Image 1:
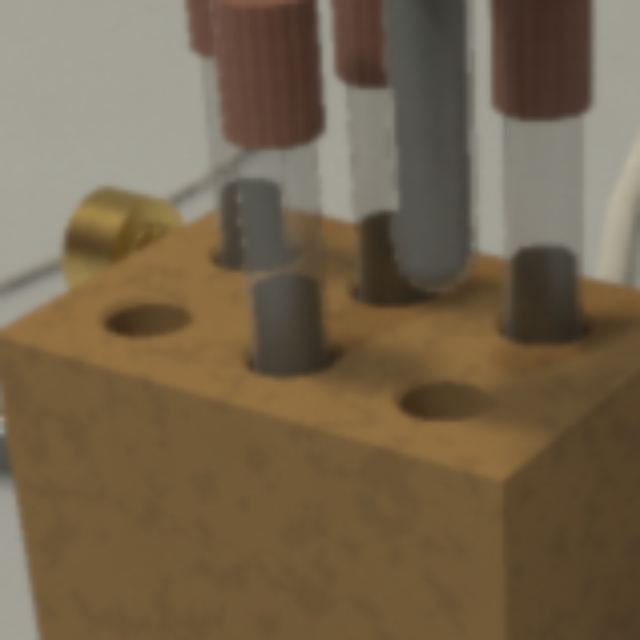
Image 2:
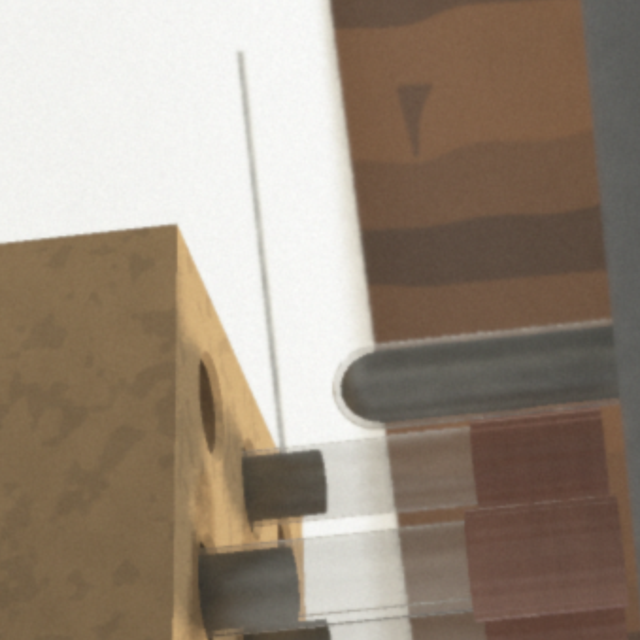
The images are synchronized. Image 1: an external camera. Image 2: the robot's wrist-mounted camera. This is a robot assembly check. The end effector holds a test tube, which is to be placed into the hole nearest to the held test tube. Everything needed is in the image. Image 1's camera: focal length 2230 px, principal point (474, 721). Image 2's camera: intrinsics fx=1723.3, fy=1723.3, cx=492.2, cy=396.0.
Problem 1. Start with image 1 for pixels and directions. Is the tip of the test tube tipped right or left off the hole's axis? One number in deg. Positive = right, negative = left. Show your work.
Tip at (437, 287)
20 mm back along its center line: (430, 86)
If it were straight, that would be at (430, 86)
The difference has a component of 0.0 px left
At about 10.72 px/mm, that's 0.0 / 10.72 = 0.0 mm
Its back end leans asin(0.0 / 20) = 0° that way
=> 0

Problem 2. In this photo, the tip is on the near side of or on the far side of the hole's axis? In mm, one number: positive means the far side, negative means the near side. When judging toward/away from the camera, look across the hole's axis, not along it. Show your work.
Image 1: tip at (437, 287), hole at (446, 396)
Image 2: tip at (333, 391), hole at (211, 406)
Let g be the gap along the axis, d the offset away from image 1's camera, and s the offset to the right in image 1
s ≈ -0.5 mm
In image 1 it looks 10.6 mm out along the axis: 0.89 g + 0.45 d = 10.6
In image 2 it looks -0.2 mm across the axis (down is positive): 1.0 d + 0.1 s = -0.2
Solving: g = 12.0 mm, d = -0.2 mm
=> -0.2

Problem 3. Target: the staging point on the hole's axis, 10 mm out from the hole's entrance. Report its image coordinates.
(442, 304)

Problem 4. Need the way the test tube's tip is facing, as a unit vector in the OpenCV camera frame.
[0.02, 0.82, 0.57]

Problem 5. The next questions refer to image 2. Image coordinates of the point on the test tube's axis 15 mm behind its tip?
(485, 375)

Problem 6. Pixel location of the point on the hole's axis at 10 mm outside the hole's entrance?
(313, 395)

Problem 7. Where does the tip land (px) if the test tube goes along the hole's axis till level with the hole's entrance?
(212, 404)

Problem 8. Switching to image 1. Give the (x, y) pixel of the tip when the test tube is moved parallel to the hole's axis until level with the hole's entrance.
(441, 397)
